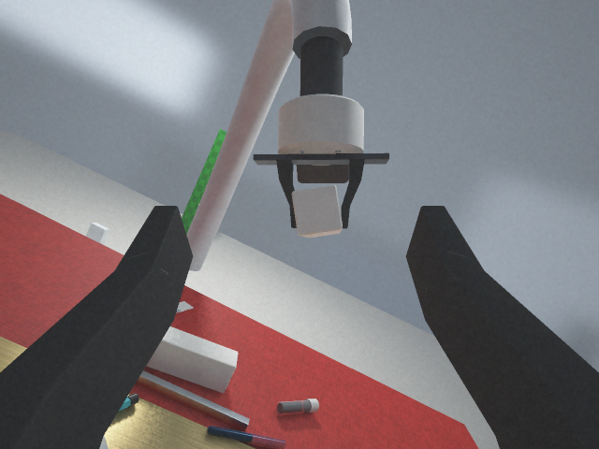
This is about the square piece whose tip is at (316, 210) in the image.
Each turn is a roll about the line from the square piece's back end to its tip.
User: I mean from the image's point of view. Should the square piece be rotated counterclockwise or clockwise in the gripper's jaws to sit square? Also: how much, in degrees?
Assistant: clockwise, 9°
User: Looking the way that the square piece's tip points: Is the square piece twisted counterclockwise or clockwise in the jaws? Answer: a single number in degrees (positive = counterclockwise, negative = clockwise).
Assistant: -9
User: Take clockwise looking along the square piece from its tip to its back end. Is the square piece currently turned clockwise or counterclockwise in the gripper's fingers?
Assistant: counterclockwise
